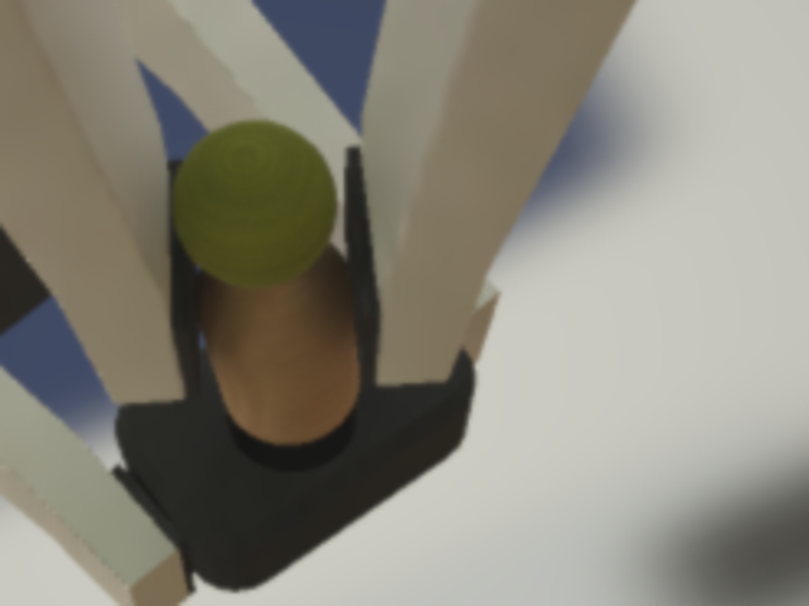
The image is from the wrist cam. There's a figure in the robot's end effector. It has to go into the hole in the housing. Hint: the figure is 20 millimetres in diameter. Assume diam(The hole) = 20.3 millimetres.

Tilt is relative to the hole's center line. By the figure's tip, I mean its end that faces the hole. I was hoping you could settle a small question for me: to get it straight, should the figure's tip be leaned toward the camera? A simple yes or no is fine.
Yes

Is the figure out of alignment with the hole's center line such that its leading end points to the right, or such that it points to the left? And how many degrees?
3° right

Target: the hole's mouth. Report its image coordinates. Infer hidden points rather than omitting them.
(292, 412)

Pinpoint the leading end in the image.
(290, 381)

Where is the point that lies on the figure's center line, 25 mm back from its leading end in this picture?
(274, 299)

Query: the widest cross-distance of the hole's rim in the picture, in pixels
133

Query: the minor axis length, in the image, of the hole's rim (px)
114

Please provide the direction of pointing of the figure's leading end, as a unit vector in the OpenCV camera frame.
[0.10, 0.41, 0.91]

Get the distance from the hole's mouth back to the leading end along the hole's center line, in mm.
9.3

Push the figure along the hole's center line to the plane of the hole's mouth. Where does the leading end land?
(292, 413)
